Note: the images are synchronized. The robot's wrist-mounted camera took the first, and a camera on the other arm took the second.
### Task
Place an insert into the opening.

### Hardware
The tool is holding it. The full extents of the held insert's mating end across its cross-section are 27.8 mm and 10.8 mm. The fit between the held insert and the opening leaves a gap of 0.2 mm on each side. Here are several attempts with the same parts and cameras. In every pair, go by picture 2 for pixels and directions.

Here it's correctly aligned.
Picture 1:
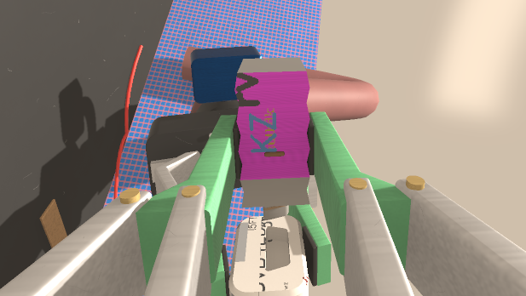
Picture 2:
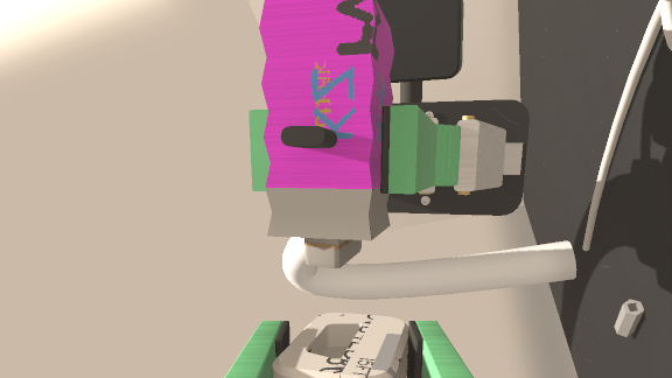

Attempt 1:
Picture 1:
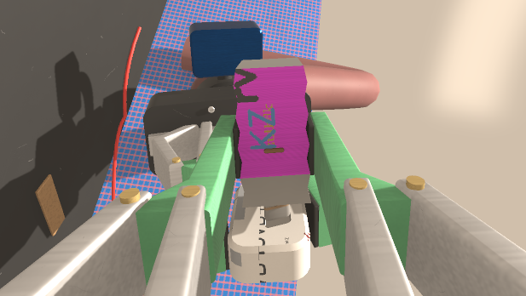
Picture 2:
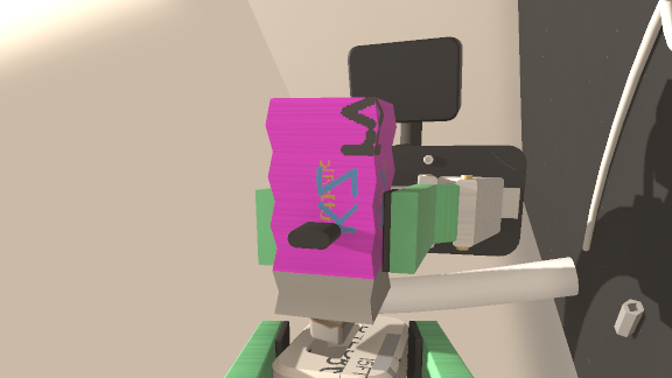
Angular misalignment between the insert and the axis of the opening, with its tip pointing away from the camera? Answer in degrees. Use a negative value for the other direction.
+4
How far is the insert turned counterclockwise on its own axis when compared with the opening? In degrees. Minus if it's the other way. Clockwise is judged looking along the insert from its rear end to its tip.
0
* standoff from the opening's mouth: 4 mm

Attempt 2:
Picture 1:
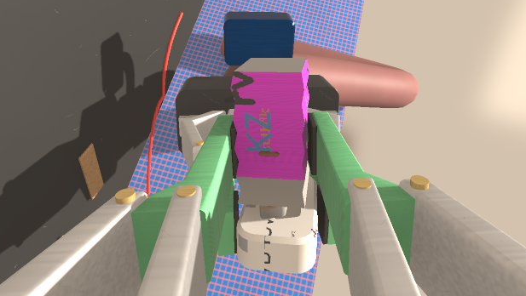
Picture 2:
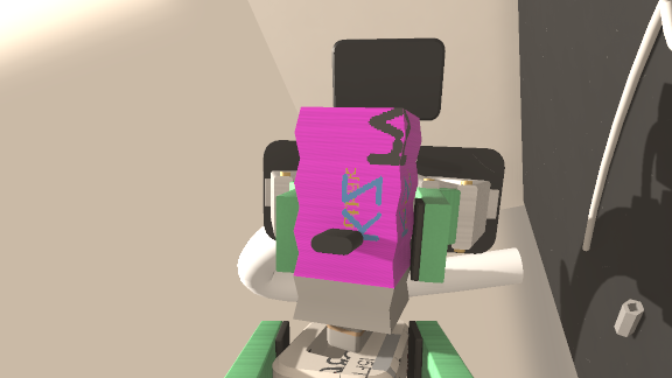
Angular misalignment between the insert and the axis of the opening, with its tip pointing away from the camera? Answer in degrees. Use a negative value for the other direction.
+2
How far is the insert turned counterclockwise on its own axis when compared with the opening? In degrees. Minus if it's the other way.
-3
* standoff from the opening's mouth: 1 mm

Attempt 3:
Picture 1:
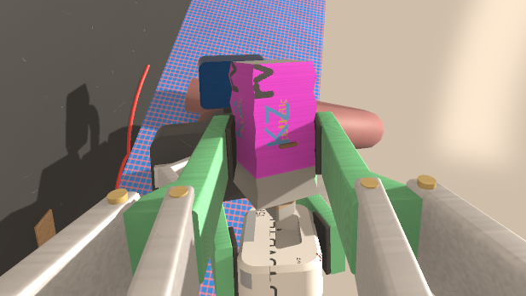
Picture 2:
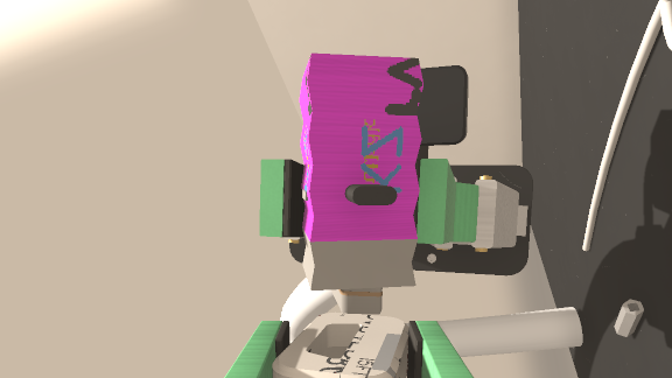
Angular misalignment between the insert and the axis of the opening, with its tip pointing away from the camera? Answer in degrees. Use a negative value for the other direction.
0
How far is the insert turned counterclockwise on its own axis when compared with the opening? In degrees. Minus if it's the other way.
+24
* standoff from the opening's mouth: 12 mm

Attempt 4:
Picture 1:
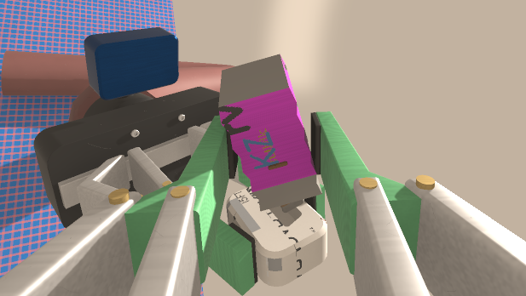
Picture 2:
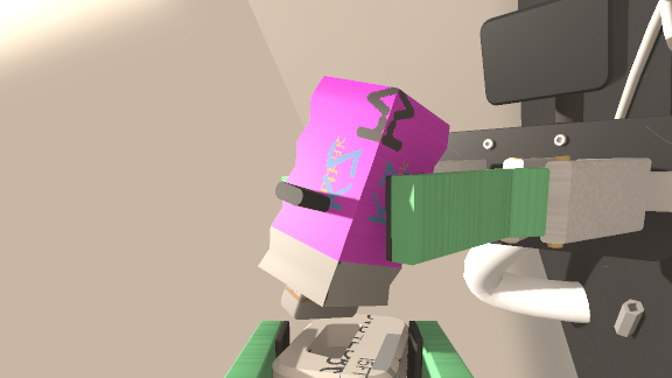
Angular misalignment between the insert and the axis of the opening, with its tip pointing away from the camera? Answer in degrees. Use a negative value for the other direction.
0
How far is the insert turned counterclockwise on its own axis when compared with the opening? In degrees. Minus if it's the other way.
-27
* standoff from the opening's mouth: 8 mm

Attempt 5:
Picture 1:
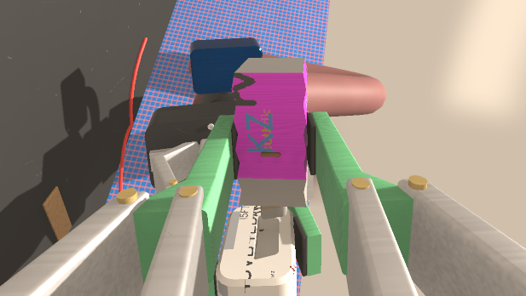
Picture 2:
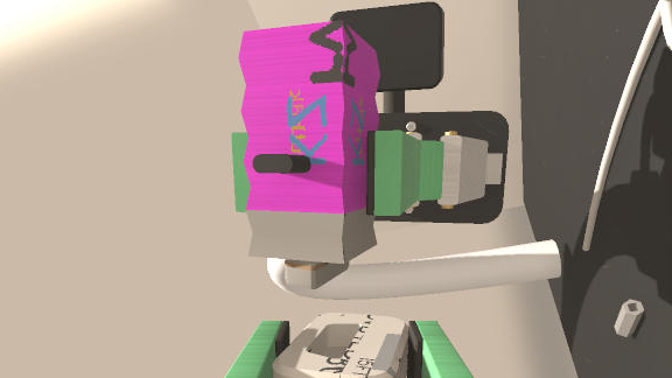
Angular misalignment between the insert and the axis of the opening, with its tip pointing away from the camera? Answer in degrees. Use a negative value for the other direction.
0
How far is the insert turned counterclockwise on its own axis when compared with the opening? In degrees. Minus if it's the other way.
-5
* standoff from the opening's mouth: 19 mm
